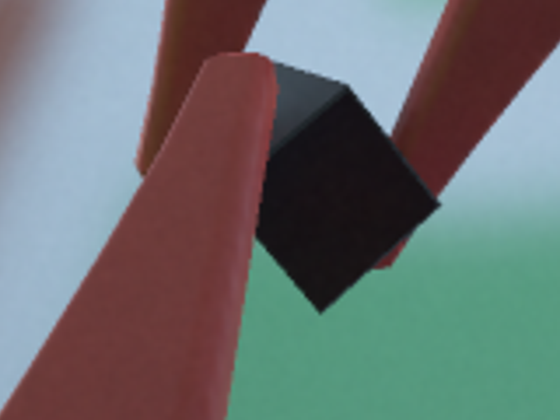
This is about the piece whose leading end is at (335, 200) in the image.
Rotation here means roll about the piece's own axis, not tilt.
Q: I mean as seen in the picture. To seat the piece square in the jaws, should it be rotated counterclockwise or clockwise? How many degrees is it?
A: counterclockwise, 27 deg
